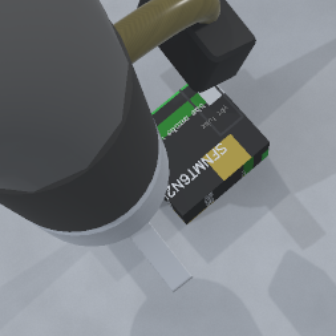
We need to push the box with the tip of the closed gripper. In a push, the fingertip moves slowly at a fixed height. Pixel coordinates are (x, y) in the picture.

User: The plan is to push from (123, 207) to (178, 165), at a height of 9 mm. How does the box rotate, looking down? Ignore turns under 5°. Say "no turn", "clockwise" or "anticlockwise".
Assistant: no turn
